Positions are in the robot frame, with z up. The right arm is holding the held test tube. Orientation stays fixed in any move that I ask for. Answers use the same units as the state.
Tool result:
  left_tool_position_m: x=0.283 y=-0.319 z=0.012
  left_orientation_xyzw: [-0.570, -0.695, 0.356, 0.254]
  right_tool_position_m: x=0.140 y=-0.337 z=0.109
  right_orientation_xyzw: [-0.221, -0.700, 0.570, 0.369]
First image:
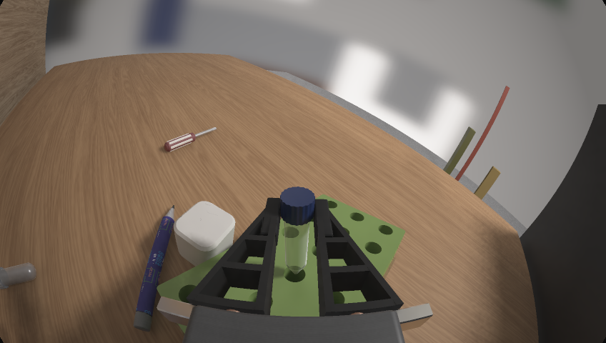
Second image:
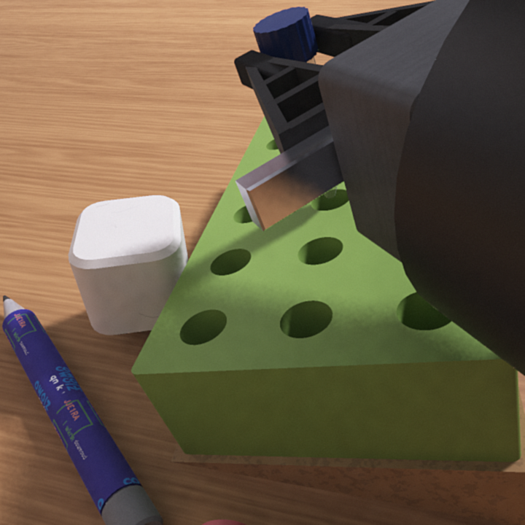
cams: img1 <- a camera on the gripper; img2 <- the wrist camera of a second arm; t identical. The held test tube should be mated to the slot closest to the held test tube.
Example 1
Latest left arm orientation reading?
[-0.570, -0.695, 0.356, 0.254]
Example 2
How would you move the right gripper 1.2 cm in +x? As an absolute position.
x=0.152 y=-0.337 z=0.109
